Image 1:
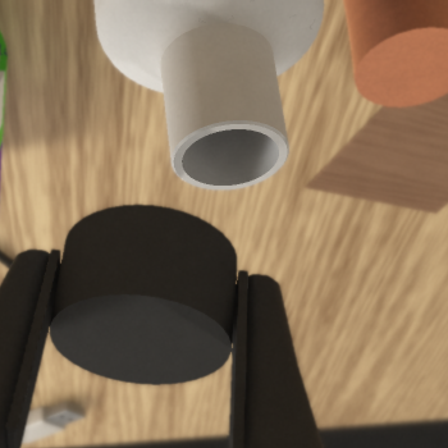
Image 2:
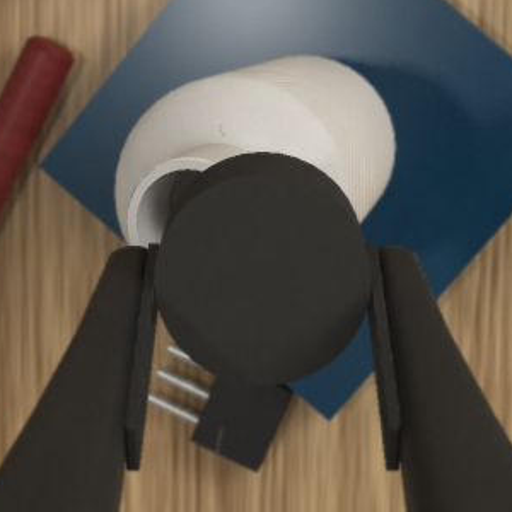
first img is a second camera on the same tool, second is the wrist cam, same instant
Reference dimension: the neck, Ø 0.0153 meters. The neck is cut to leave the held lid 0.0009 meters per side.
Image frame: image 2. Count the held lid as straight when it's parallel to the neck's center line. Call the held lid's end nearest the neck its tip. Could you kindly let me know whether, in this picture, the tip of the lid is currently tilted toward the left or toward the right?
The tip is tilted toward the left.

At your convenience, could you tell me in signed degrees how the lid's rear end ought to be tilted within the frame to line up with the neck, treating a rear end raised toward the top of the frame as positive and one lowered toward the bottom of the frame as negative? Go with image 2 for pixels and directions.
+4°

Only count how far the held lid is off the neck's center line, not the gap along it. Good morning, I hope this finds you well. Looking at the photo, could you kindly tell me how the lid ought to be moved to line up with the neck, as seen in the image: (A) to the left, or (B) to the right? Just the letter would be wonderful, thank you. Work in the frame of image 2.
A

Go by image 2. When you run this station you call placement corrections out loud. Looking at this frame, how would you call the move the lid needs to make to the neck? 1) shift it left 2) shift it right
1

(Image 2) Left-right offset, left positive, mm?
-11.3 mm
